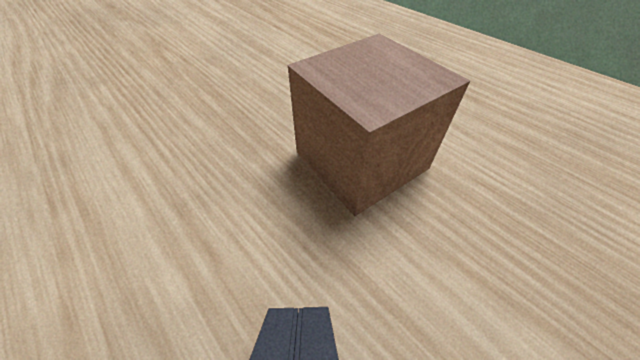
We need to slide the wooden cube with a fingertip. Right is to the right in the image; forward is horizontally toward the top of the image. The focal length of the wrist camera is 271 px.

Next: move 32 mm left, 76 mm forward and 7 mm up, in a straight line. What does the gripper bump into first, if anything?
Nothing

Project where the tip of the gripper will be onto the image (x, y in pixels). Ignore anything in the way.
(237, 137)
